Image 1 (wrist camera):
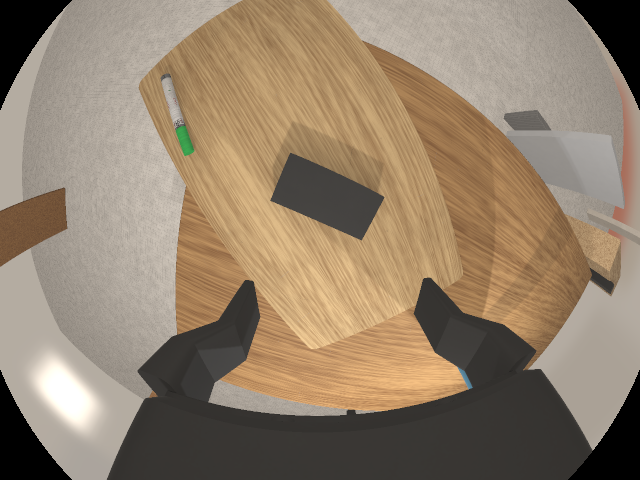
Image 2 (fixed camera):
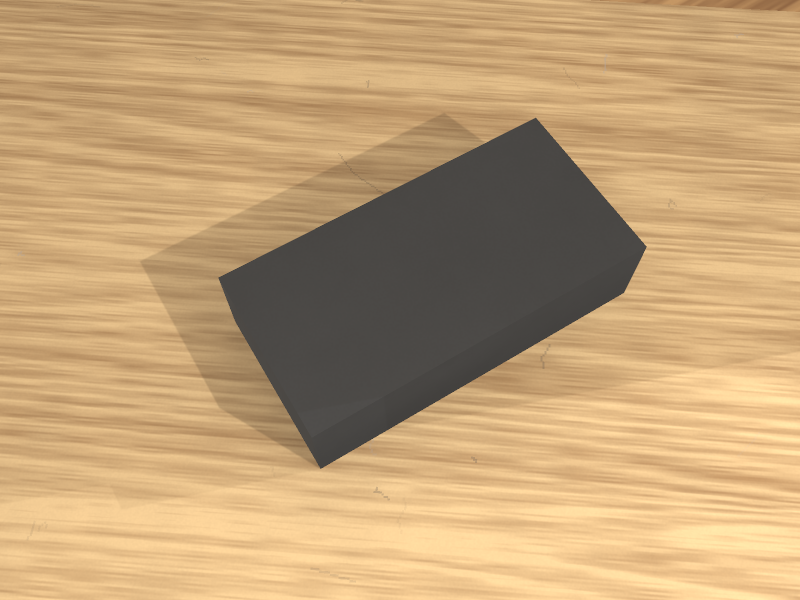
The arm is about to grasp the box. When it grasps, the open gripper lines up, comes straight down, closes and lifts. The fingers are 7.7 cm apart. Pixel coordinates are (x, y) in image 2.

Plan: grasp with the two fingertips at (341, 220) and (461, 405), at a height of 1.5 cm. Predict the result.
It's held firmly, and lifts cleanly.
